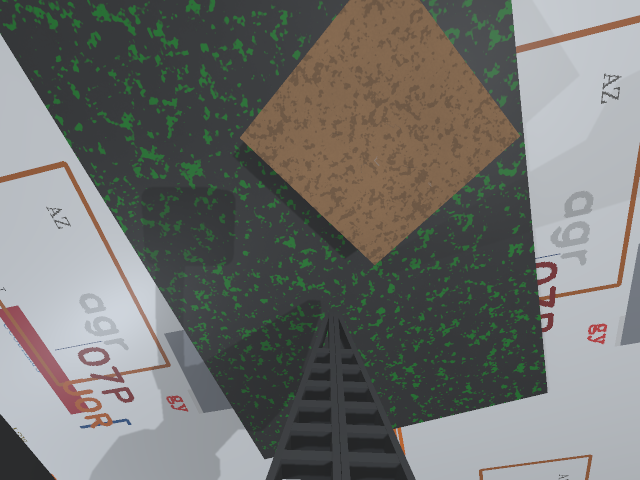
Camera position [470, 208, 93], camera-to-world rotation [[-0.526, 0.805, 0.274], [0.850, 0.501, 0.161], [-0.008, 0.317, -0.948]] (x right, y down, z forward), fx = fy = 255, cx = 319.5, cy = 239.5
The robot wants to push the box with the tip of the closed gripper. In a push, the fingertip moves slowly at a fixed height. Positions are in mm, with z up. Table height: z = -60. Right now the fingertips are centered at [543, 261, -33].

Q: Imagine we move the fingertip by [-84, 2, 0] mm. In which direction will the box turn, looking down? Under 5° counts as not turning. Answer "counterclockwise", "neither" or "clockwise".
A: counterclockwise

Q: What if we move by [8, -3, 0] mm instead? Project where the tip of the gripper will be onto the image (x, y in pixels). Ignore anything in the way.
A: [321, 325]

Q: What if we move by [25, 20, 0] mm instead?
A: [338, 362]
